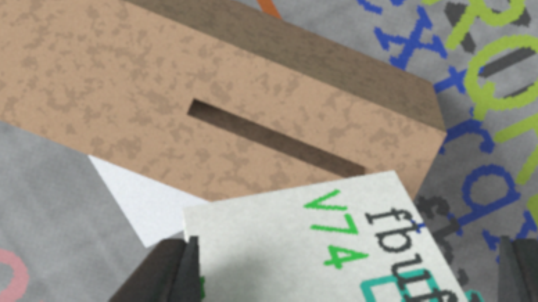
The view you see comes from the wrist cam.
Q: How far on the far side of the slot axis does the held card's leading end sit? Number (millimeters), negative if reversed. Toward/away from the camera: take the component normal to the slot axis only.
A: 0.5
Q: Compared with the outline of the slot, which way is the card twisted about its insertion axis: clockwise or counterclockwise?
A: It's twisted counterclockwise.
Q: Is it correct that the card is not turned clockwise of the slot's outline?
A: Yes
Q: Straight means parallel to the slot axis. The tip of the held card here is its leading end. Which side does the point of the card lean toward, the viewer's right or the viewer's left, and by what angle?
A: The viewer's left, 17°
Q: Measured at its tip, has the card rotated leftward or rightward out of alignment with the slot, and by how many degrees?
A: Leftward, 17°
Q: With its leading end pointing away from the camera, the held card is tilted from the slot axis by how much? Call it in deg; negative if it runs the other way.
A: -6
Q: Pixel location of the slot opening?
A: [281, 142]
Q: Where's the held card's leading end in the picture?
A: [291, 195]
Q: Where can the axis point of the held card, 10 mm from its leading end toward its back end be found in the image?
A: [314, 257]
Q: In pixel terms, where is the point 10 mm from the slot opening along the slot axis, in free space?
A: [275, 185]
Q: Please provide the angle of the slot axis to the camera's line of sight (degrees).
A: 28
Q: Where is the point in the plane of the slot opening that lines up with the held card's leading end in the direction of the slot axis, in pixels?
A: [296, 148]
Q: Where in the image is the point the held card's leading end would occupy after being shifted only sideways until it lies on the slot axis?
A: [274, 189]
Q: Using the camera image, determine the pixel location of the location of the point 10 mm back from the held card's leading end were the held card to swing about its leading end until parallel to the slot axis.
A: [286, 249]
